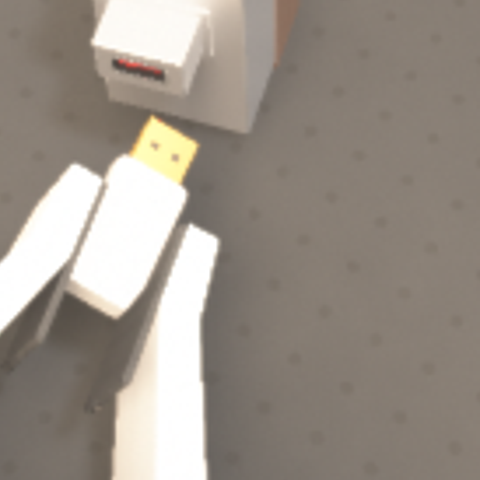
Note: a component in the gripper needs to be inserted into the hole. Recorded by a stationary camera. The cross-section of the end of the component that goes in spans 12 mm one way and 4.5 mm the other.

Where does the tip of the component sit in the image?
[171, 134]
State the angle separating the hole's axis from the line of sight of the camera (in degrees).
59.7 deg
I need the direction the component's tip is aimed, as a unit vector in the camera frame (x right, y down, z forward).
[0.37, -0.76, 0.54]
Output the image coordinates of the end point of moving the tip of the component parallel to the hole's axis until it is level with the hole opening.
[188, 90]
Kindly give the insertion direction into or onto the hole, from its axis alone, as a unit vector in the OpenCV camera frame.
[0.30, -0.78, 0.56]
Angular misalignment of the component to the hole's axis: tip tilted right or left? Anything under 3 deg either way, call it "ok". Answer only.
Right
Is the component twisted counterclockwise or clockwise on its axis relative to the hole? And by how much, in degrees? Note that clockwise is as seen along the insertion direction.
Hard to tell from this view: somewhere between 33.0 deg clockwise and 2.0 deg clockwise. I'd look again from closer, or from another side.
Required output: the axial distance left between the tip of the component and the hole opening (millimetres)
12 mm
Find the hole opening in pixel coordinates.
[138, 70]
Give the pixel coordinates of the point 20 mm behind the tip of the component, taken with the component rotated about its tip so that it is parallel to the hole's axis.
[142, 211]
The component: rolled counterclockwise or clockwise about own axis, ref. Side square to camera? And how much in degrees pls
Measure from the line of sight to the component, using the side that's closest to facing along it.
Can't tell exactly from this view: somewhere between 26.0 deg clockwise and 5.0 deg counterclockwise. I'd look again from closer, or from another side.
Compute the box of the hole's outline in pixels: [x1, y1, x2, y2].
[111, 58, 165, 83]
